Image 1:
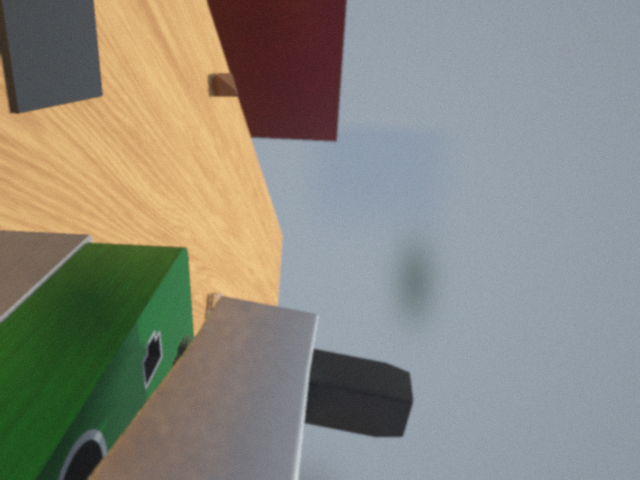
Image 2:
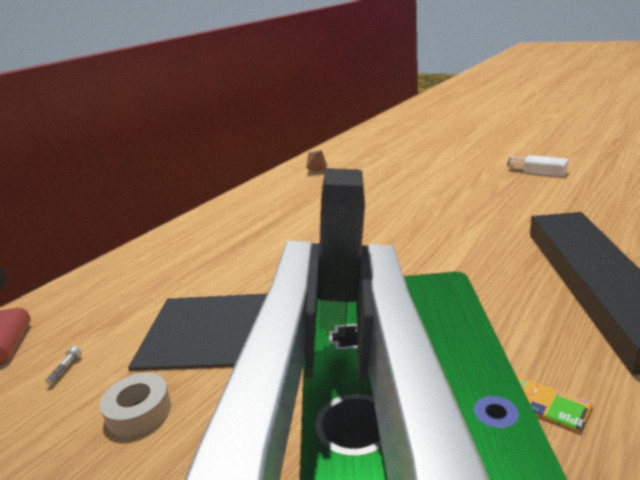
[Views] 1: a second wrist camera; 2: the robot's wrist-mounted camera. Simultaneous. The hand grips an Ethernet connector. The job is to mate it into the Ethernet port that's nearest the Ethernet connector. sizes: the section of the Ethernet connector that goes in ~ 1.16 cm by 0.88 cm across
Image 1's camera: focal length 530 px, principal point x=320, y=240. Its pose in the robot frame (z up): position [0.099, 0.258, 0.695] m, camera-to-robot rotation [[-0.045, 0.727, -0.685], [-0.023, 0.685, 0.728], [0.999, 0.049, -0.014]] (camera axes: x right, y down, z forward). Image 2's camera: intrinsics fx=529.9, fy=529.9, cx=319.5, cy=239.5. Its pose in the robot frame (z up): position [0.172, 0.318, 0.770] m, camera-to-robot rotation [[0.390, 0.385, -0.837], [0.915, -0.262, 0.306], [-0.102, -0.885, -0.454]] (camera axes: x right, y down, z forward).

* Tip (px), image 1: x=179, y=359
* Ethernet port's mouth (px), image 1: x=152, y=359
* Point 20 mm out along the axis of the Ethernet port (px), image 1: x=232, y=363
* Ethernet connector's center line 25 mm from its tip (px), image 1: x=281, y=379
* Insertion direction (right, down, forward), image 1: [-1.00, -0.05, 0.01]
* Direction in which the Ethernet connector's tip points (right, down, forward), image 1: [-0.98, -0.19, 0.01]
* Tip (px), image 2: x=335, y=325
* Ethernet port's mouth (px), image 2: x=347, y=336
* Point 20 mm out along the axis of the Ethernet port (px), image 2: x=342, y=288
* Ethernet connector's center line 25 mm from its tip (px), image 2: x=339, y=264
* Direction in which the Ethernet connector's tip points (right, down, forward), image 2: [-0.03, 0.86, 0.50]
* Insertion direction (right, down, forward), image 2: [0.10, 0.89, 0.45]
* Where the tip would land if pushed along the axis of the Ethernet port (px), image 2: x=337, y=344
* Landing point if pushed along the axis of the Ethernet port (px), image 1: x=145, y=357
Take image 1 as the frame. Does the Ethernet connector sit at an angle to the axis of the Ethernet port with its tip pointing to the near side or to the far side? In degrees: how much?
2° to the near side
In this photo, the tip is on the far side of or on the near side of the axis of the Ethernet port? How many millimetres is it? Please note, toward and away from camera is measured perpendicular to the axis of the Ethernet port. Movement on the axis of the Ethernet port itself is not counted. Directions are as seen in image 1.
5.6 mm to the near side
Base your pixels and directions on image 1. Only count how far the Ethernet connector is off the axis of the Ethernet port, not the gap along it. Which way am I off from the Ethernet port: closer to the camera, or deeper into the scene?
Closer to the camera.
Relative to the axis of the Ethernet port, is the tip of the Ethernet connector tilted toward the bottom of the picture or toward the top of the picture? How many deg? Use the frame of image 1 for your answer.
8° up
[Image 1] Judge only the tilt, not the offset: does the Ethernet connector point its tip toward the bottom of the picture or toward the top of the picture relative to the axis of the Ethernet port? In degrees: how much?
8° up
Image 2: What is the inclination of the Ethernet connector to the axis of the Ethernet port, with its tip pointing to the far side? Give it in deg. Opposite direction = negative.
3
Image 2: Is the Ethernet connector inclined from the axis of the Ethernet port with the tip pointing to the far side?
Yes
